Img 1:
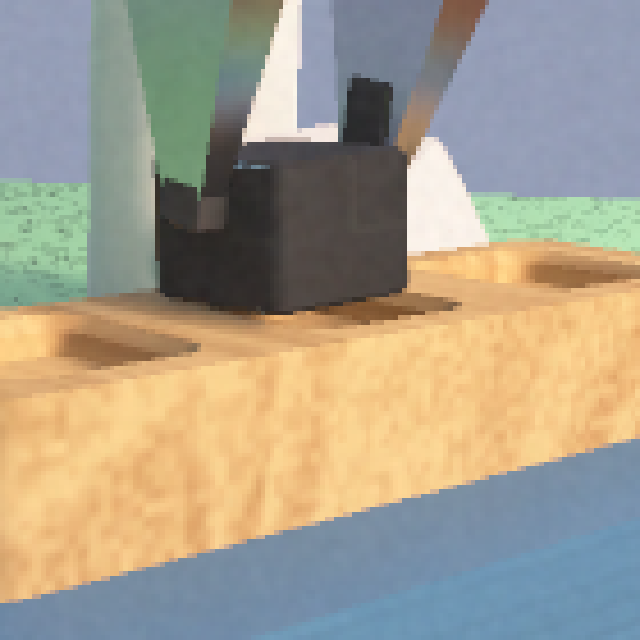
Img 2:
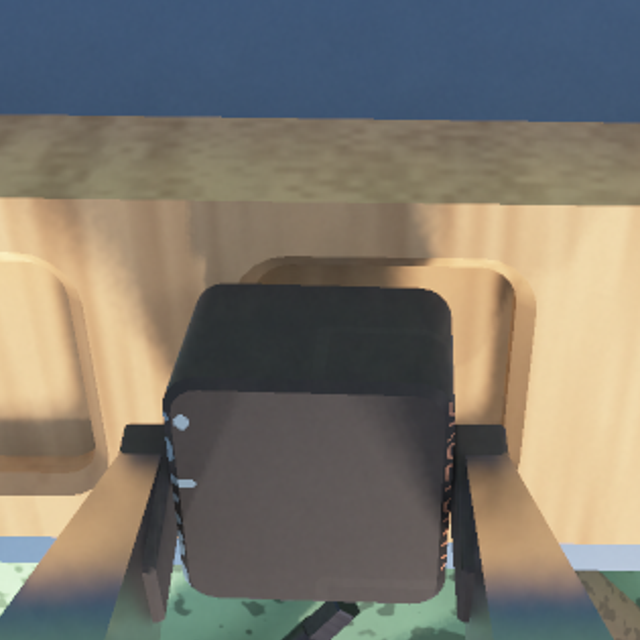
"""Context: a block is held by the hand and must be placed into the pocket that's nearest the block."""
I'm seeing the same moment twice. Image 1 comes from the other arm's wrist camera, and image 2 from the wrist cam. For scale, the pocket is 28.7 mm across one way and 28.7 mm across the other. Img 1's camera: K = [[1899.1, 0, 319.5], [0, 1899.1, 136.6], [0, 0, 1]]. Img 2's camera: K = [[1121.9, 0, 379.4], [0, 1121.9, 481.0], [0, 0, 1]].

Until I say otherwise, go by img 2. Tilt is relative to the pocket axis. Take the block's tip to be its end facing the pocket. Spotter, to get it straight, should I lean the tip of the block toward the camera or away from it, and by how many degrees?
Toward the camera, 2°

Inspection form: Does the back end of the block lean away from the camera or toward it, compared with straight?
The back end leans 2° toward the camera.

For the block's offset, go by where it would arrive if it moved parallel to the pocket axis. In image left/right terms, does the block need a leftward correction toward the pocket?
No

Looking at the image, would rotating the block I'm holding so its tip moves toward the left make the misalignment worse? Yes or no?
No

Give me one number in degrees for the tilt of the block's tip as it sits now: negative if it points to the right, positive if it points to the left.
-2°

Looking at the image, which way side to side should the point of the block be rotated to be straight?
Left
